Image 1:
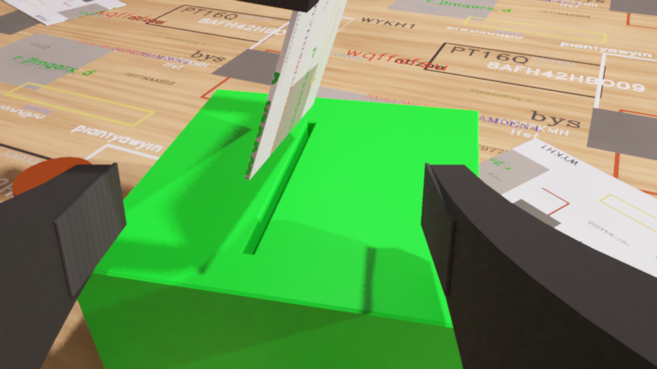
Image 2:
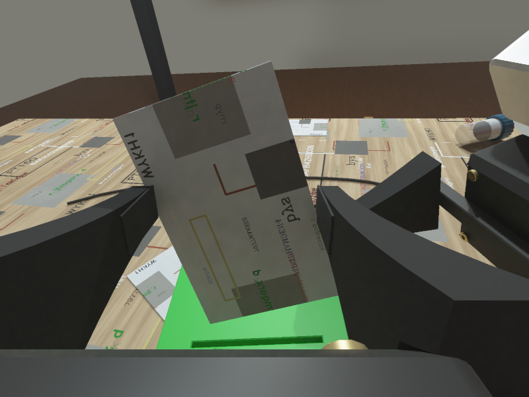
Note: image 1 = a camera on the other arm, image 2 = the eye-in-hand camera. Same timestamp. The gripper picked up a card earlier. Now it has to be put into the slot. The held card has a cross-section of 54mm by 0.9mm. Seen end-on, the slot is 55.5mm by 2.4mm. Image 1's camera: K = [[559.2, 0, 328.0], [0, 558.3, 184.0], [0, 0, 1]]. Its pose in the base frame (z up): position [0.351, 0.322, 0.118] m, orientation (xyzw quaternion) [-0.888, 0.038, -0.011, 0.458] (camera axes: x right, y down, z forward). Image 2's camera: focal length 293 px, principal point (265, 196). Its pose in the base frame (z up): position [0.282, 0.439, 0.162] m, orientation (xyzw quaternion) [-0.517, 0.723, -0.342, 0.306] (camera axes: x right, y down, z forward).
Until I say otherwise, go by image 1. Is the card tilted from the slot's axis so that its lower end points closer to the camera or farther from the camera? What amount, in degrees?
8° closer
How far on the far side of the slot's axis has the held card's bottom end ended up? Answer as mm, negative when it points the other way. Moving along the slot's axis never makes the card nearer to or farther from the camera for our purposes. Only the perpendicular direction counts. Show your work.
Image 1: lower end at (285, 134), slot at (284, 176)
Image 2: lower end at (273, 309), slot at (256, 341)
Let g be the gap along the axis, d the offset away from image 1's camera, and s the offset to the right in image 1
s ≈ 0.8 mm
In image 1 it looks 8.8 mm out along the axis: 0.83 g + 0.56 d = 8.8
In image 2 it looks 9.0 mm across the axis (right is positive): -1.0 d - 0.08 s = 9.0
Solving: g = 16.7 mm, d = -9.1 mm
So: -9.1
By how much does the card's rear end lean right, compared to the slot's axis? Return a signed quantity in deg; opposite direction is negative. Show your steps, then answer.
Lower end at (285, 134)
20 mm back along its center line: (313, 43)
If it were straight, that would be at (279, 43)
The difference has a component of 35.0 px right
At about 5.15 px/mm, that's 35.0 / 5.15 = 6.8 mm
Its rear end leans asin(6.8 / 20) = 20° that way, so its lower end points left
So: 20
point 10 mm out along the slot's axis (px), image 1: (282, 140)
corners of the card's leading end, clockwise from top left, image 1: (308, 104), (311, 106), (251, 178), (246, 176)
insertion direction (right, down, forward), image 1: [0.02, 0.81, 0.58]
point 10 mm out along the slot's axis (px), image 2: (253, 328)
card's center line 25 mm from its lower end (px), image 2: (252, 256)
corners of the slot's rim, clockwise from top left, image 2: (192, 341), (321, 336), (322, 342), (190, 347)
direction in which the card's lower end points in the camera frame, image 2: [0.31, 0.90, 0.30]
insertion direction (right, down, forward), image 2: [0.09, 0.81, 0.58]
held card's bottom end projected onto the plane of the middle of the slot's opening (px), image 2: (275, 332)
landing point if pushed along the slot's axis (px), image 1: (290, 198)
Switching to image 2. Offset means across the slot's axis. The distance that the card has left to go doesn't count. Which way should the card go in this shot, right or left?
It should go left.
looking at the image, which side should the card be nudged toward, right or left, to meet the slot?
left
